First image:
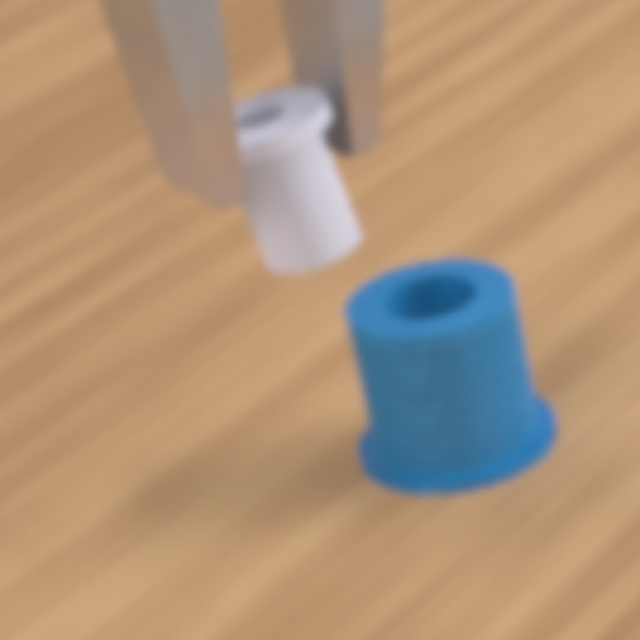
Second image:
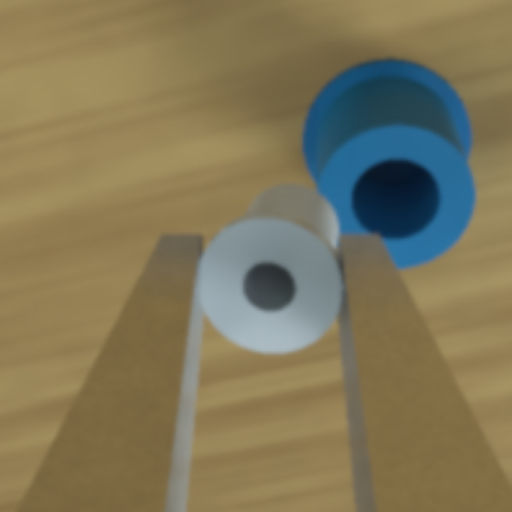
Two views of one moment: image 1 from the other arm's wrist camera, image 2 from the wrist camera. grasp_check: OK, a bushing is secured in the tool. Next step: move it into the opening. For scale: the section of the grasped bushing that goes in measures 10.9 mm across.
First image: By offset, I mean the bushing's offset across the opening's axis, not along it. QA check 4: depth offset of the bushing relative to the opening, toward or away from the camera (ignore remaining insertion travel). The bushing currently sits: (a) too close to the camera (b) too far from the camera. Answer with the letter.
a
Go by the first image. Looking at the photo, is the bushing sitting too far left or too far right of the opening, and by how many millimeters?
Too far left, 11.6 mm
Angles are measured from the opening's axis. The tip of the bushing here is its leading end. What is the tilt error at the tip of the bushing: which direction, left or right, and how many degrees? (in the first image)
Right, 9°
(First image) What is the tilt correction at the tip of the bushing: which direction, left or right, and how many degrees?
Left, 9°
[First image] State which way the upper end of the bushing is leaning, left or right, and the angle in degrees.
Left, 9 degrees
